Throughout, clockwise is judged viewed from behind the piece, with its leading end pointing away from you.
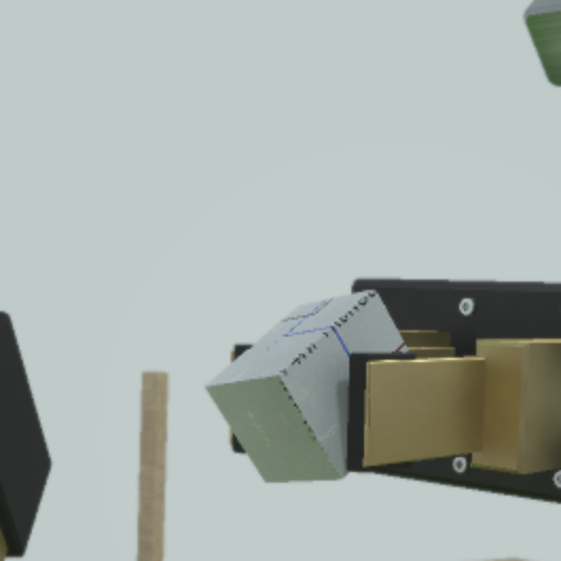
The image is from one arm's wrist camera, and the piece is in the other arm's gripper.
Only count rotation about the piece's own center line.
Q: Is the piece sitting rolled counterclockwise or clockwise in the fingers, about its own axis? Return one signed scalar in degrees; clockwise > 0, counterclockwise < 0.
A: 11
